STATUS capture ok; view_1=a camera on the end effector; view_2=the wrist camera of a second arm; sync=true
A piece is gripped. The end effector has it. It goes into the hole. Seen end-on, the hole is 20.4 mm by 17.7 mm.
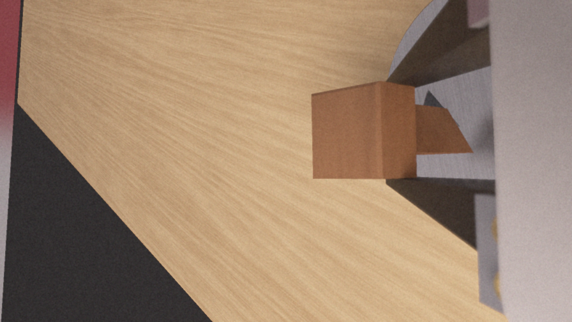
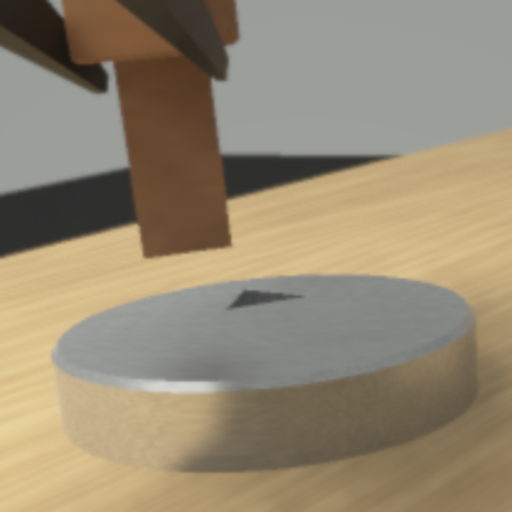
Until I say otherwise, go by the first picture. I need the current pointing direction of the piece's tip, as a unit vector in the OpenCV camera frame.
[0.75, -0.01, 0.66]
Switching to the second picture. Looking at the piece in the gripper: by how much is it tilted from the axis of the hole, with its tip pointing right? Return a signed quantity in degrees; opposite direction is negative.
1
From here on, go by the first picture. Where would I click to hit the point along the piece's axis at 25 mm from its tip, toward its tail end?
(408, 136)
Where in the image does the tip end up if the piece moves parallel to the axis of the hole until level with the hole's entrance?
(468, 139)
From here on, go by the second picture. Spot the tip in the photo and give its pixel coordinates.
(185, 248)
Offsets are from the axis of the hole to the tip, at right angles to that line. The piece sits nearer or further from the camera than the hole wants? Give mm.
Nearer, 9 mm.
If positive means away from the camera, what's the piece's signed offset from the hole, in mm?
-9 mm
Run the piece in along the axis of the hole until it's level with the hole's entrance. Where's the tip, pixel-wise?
(194, 314)
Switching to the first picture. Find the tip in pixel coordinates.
(448, 138)
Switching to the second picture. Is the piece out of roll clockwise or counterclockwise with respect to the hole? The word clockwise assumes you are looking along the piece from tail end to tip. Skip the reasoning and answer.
Clockwise
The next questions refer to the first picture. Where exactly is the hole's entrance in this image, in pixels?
(433, 118)
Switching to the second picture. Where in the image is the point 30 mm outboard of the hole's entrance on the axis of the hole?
(246, 161)
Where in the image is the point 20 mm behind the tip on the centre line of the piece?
(172, 152)
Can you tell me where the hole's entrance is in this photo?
(260, 297)
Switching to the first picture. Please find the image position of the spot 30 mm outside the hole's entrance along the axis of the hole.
(386, 113)
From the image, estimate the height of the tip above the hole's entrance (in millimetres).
14
